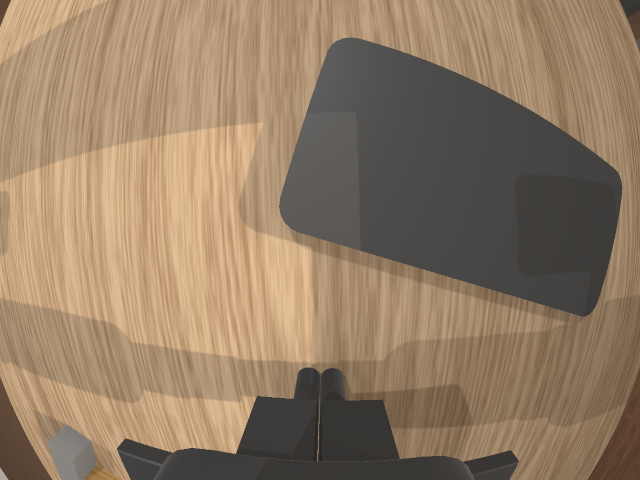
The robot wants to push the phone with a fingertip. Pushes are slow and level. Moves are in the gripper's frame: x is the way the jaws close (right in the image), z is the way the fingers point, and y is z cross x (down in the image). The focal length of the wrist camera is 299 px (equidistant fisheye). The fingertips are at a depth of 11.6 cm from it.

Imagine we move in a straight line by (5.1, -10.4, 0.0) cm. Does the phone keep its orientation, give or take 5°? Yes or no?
No
